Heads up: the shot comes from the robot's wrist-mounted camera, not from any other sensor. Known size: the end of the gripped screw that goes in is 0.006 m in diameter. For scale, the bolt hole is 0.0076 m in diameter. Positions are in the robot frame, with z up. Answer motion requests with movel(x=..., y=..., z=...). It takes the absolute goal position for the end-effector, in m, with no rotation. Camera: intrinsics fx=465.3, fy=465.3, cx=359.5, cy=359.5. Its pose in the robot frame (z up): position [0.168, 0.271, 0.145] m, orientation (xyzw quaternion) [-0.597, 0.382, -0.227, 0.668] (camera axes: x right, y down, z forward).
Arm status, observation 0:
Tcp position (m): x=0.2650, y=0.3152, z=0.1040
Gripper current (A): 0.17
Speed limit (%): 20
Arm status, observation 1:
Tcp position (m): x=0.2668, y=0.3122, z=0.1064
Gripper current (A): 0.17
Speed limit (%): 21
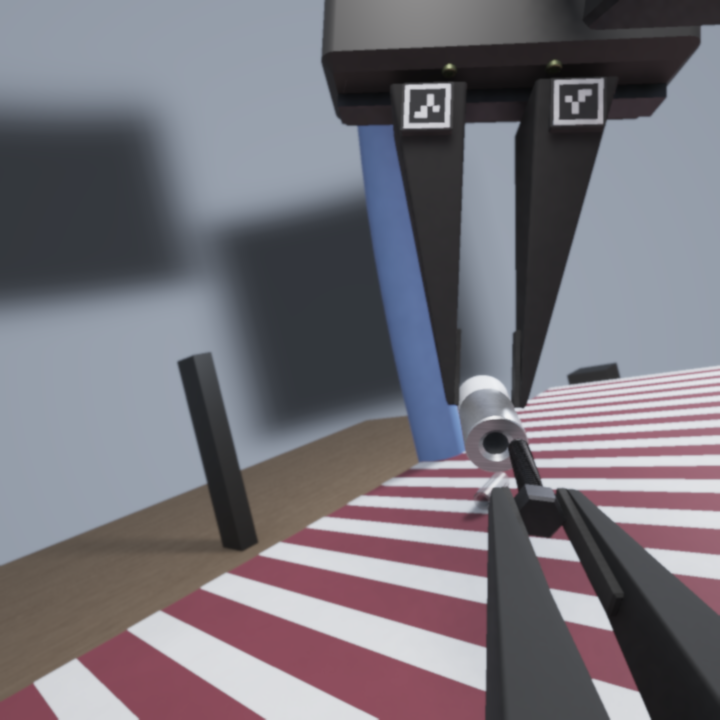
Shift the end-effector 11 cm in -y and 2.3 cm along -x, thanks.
movel(x=0.2438, y=0.2022, z=0.1064)
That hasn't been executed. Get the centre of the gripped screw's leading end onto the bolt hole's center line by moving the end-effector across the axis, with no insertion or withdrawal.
movel(x=0.2645, y=0.3173, z=0.1053)
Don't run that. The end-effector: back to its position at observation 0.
movel(x=0.2650, y=0.3152, z=0.1040)
